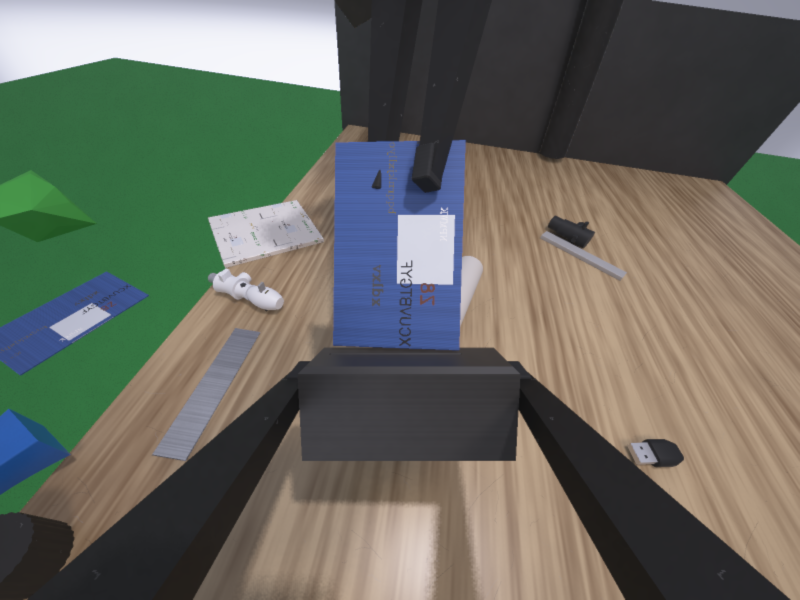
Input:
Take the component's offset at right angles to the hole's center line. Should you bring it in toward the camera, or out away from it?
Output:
In toward the camera

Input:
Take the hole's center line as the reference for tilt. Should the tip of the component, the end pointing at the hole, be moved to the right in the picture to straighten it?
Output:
Yes

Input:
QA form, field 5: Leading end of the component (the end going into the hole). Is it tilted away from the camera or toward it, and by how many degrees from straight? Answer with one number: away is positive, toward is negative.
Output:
-5°

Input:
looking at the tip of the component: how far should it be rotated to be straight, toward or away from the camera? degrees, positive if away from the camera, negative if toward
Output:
+5°

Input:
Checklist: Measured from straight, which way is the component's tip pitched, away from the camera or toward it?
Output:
The tip is pitched 5° toward the camera.
